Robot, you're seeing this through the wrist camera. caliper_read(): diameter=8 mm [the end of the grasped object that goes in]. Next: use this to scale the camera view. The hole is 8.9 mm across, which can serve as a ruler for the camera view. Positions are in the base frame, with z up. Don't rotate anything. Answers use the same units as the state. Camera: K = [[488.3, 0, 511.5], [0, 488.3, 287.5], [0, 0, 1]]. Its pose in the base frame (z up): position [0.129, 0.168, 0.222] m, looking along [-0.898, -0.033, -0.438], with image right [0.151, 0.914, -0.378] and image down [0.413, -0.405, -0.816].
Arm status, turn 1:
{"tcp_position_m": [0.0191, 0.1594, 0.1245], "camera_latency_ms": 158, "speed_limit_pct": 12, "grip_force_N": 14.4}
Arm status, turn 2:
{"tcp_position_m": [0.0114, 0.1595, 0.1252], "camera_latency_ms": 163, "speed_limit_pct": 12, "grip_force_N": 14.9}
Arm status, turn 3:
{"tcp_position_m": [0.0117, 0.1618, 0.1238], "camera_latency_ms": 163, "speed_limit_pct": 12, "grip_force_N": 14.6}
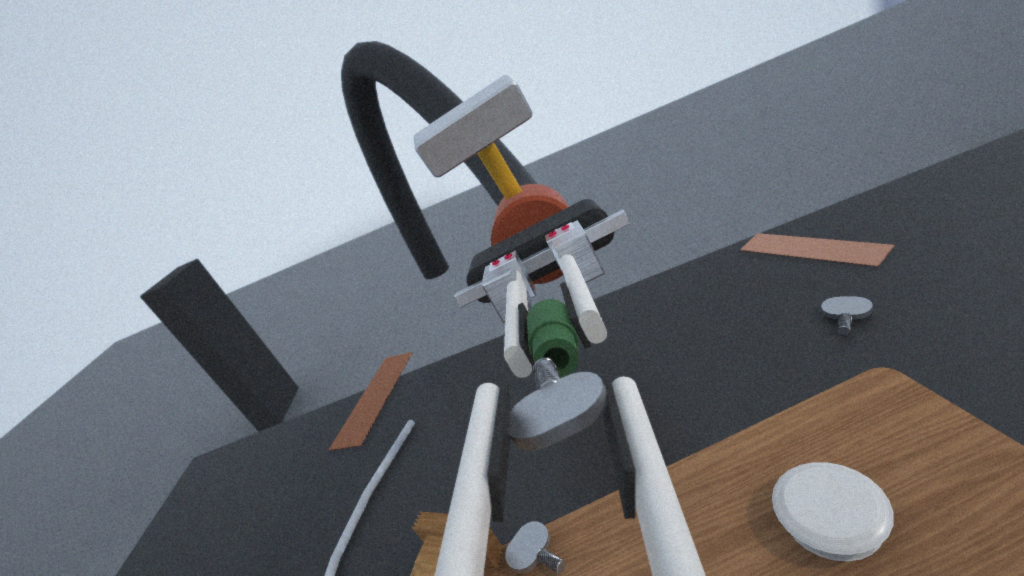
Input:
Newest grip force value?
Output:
14.6 N
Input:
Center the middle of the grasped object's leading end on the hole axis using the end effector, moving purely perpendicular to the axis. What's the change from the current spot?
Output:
[0.0003, 0.0049, 0.0013]
